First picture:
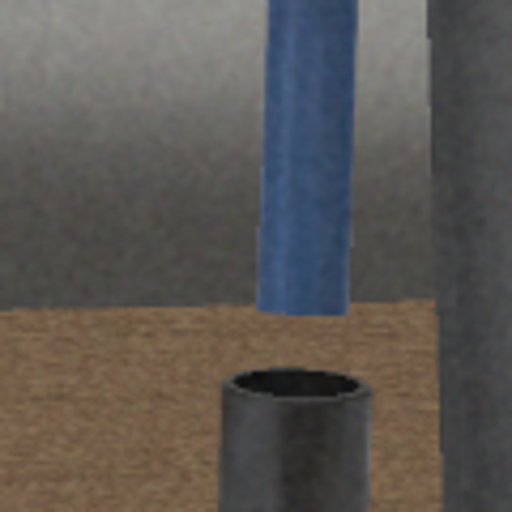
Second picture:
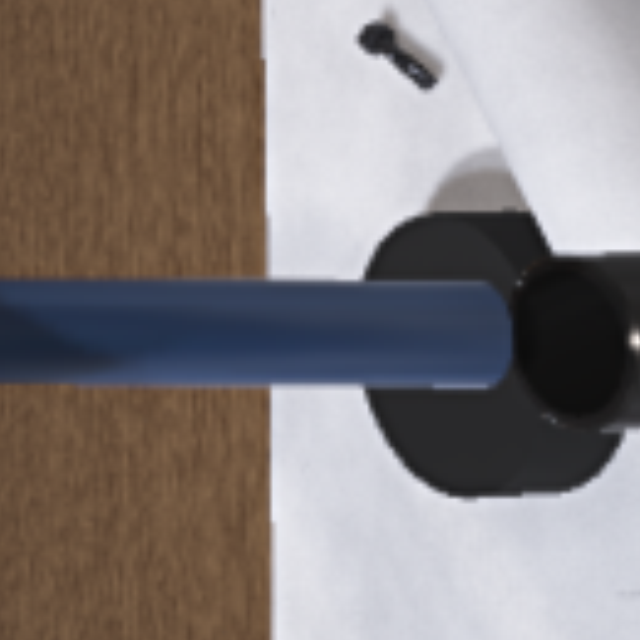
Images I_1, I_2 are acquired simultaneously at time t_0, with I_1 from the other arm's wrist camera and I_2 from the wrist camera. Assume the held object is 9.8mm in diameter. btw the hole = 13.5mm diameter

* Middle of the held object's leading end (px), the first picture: (302, 311)
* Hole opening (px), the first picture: (296, 383)
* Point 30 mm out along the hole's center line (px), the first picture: (304, 99)
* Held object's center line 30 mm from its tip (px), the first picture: (312, 28)
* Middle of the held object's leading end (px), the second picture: (479, 333)
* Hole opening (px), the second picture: (566, 342)
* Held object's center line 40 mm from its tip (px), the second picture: (43, 330)
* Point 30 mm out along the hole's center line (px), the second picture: (251, 356)
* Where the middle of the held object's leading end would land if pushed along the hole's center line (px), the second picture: (553, 330)
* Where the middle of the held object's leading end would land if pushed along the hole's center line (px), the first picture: (300, 379)
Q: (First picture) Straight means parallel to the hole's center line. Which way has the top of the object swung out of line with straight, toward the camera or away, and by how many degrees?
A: Away from the camera, 6°
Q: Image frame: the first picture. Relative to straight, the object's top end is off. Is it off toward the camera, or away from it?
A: away
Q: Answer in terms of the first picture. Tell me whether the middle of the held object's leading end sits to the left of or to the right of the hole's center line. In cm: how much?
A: Right, 0.04 cm
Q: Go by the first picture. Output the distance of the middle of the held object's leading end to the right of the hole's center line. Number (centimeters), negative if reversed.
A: 0.04
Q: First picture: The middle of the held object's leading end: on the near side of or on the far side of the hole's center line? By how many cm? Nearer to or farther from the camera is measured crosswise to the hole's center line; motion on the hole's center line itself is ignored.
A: Far side, 0.17 cm
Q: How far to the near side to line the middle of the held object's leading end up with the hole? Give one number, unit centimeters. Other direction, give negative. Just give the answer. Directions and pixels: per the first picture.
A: 0.17
